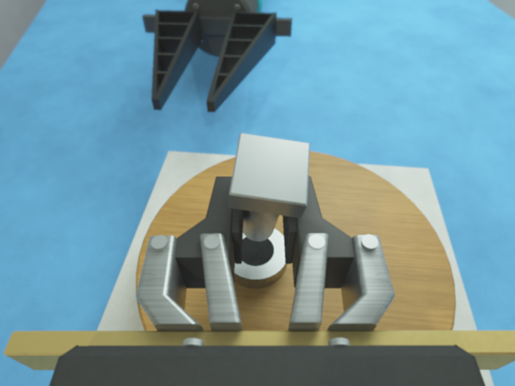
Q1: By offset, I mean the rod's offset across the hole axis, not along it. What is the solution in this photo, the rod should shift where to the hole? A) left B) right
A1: A
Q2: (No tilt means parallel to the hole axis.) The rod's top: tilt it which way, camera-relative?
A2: Away from the camera.
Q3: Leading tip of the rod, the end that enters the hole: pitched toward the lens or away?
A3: Away
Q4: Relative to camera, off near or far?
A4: Far
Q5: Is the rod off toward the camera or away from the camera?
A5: away from the camera
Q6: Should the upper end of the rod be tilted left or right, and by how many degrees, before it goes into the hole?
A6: Left, 6 degrees
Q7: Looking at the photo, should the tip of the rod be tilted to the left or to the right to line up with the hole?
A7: To the right.
